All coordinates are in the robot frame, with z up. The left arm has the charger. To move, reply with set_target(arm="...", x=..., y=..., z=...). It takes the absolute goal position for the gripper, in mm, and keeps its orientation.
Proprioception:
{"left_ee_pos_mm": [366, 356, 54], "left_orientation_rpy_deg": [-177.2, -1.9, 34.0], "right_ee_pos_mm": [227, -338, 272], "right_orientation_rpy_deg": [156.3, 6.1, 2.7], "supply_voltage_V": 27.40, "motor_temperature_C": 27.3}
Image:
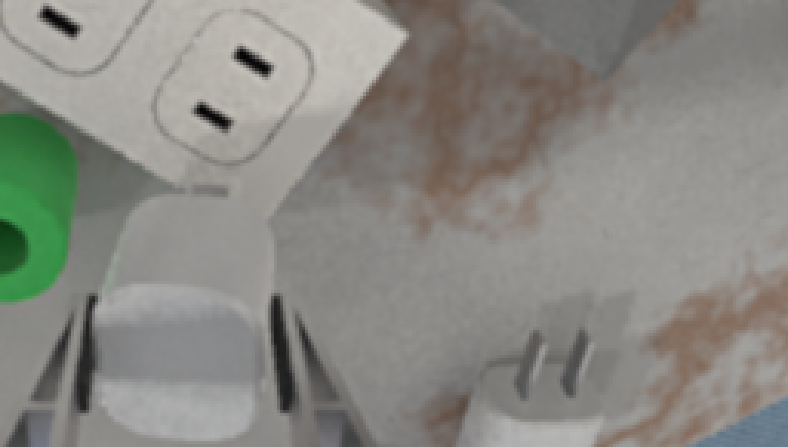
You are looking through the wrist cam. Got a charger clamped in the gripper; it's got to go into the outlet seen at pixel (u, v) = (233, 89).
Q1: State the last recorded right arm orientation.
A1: [156.3, 6.1, 2.7]
